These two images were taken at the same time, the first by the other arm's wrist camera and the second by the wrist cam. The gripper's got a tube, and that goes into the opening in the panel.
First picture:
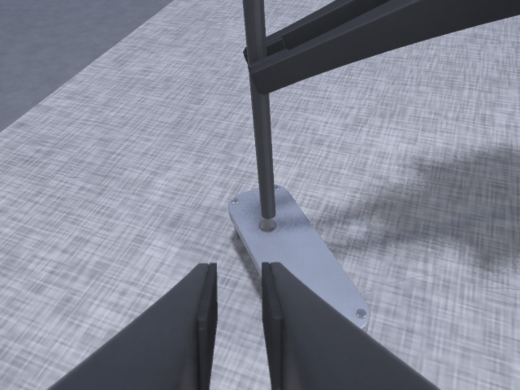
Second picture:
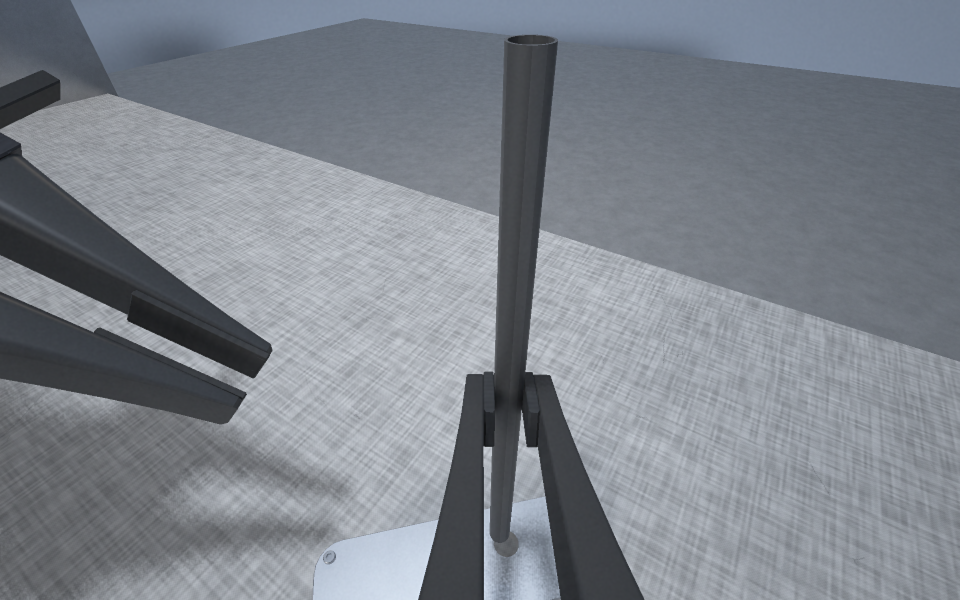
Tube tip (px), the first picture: [268, 213]
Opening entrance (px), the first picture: [267, 225]
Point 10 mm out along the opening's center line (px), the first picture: [266, 211]
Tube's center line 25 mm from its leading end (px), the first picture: [265, 174]
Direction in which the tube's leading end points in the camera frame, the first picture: [0.06, 0.72, 0.69]
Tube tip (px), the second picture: [499, 532]
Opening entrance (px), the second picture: [506, 543]
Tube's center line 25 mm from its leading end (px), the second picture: [501, 498]
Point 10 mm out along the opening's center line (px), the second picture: [507, 532]
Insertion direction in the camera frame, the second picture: [0.01, 0.76, 0.65]
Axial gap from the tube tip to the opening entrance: 11.0 mm
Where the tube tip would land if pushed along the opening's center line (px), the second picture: [498, 544]
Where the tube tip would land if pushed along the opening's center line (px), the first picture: [269, 229]
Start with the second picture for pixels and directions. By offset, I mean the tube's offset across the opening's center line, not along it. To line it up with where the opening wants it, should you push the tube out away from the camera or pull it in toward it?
Push out
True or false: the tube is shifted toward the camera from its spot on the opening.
True
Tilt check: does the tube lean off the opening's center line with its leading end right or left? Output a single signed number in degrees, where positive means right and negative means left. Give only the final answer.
0
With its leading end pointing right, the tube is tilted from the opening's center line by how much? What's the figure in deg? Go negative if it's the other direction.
0
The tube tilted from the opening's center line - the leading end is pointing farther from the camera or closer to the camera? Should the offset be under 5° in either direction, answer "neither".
neither
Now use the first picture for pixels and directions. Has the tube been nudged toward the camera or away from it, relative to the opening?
Toward it
